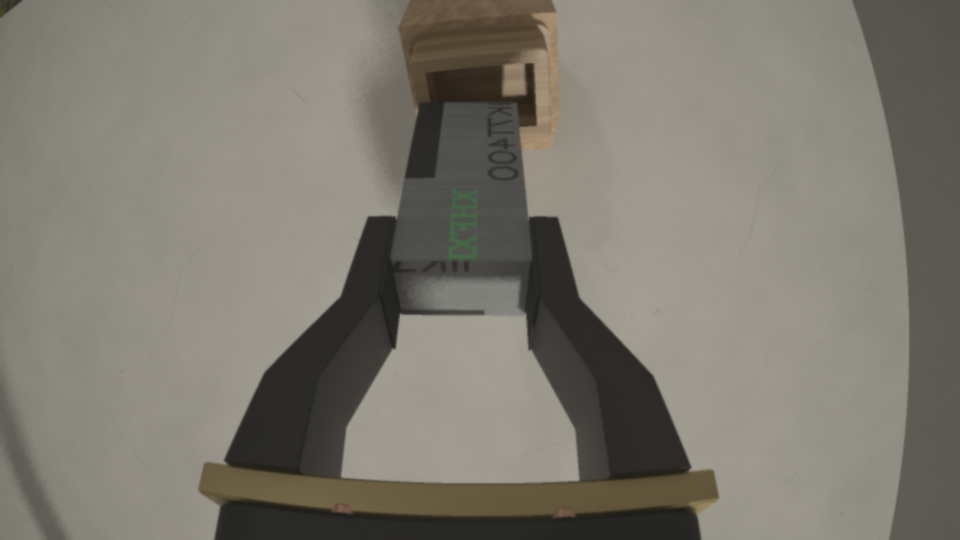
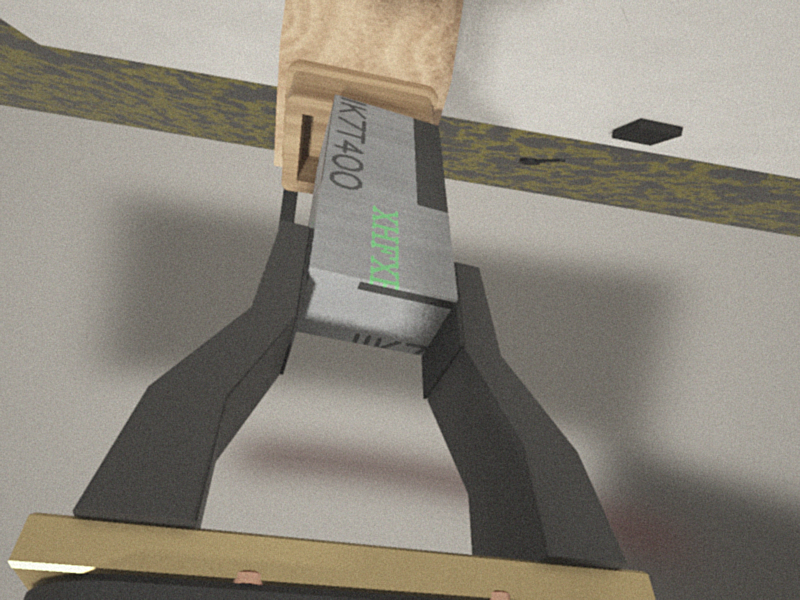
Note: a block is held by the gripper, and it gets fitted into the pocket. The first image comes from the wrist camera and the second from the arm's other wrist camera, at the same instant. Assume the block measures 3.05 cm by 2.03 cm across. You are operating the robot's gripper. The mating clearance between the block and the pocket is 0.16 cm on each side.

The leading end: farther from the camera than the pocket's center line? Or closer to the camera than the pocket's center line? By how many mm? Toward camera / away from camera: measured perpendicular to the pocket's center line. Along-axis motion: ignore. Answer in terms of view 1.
9.8 mm farther
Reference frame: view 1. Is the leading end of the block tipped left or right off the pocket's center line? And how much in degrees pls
0 degrees
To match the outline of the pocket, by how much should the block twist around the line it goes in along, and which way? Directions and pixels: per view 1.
Anticlockwise, 6°.
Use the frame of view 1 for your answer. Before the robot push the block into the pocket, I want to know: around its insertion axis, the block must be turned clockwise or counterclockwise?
Counterclockwise
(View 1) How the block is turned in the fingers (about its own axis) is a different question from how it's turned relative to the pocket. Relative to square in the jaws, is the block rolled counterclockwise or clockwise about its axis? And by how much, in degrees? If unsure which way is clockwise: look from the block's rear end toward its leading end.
0 degrees
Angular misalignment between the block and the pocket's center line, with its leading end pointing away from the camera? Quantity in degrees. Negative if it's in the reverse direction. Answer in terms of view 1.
0
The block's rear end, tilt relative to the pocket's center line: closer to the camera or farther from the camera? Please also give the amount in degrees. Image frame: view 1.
0 degrees
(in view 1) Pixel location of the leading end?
[468, 128]
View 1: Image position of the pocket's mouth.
[483, 99]
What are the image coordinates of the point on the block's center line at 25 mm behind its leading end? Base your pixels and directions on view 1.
[466, 174]
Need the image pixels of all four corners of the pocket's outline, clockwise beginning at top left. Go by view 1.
[424, 72], [534, 62], [537, 126], [436, 134]
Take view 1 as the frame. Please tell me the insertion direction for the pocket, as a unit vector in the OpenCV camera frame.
[-0.01, -0.75, 0.67]
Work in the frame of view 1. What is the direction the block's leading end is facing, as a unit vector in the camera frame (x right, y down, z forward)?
[-0.01, -0.75, 0.67]
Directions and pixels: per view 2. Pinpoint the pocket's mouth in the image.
[354, 158]
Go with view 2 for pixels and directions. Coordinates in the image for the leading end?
[377, 140]
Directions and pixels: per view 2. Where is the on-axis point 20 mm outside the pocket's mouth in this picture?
[350, 199]
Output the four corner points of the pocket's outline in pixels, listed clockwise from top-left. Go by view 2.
[302, 113], [416, 135], [399, 197], [296, 180]
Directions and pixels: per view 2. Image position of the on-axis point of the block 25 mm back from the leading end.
[376, 192]
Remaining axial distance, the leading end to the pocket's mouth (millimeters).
2.2 mm
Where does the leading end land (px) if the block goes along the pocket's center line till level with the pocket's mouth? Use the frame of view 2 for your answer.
[378, 136]
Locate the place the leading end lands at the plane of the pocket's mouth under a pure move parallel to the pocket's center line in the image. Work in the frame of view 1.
[468, 124]
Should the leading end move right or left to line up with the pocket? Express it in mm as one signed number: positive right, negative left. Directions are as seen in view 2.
-6.7
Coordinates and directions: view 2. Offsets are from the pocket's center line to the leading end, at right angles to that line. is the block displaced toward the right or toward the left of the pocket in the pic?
toward the right
